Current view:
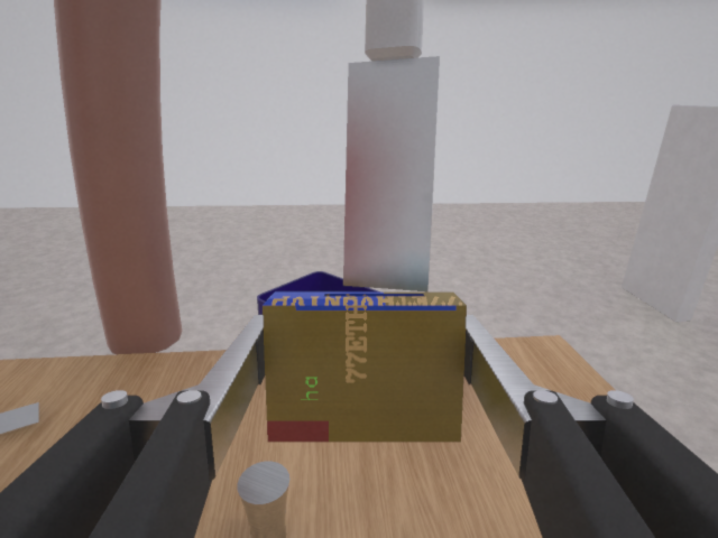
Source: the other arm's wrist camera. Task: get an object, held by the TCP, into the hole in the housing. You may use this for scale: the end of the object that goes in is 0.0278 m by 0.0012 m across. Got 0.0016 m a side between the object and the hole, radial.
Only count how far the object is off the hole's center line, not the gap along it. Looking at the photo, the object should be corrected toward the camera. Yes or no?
Yes
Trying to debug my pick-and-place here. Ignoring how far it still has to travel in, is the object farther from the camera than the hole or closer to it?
Farther
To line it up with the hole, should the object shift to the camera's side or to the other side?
the camera's side
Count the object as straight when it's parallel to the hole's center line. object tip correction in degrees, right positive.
2
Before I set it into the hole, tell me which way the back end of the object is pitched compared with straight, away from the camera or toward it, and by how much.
Away from the camera by 2°
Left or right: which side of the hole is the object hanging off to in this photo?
right
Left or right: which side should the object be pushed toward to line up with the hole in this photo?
left
